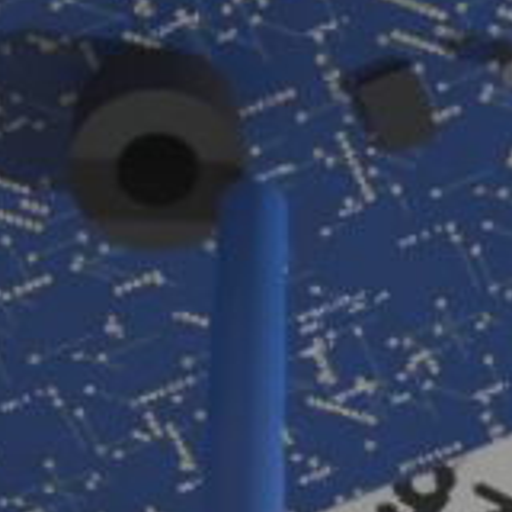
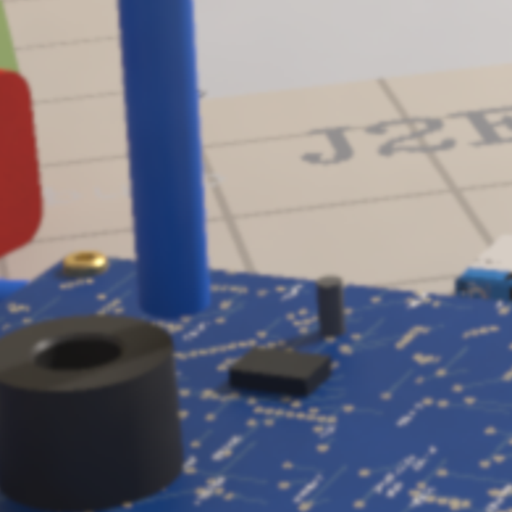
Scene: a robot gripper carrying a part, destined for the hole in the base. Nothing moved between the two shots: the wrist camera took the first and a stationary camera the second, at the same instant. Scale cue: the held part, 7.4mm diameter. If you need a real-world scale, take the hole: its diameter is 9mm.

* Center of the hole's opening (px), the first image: (157, 172)
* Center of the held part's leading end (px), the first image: (252, 207)
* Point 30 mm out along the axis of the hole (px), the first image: (153, 299)
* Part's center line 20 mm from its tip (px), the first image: (248, 309)
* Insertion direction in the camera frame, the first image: [-0.12, -0.42, 0.90]
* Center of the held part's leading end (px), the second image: (174, 301)
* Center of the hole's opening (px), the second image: (77, 351)
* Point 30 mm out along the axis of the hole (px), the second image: (47, 65)
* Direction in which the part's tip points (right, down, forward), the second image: [0.06, 0.89, 0.46]
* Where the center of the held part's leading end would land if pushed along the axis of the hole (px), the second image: (176, 328)
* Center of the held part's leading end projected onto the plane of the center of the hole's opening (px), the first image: (251, 195)
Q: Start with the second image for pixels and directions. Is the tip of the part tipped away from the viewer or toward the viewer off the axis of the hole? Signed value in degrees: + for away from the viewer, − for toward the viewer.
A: +6
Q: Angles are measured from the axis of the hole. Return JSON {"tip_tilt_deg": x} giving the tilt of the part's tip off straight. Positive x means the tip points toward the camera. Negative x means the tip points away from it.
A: {"tip_tilt_deg": -6}
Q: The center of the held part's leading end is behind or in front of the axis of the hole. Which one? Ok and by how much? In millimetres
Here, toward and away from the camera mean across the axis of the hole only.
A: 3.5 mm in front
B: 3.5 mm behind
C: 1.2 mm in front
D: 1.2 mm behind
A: B
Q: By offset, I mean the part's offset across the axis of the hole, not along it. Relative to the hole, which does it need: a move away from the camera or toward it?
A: toward
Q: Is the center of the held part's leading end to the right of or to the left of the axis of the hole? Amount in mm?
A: 10.3 mm right
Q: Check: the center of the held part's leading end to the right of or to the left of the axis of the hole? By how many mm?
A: 10.3 mm right
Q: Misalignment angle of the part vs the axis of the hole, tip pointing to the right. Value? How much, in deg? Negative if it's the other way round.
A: -1
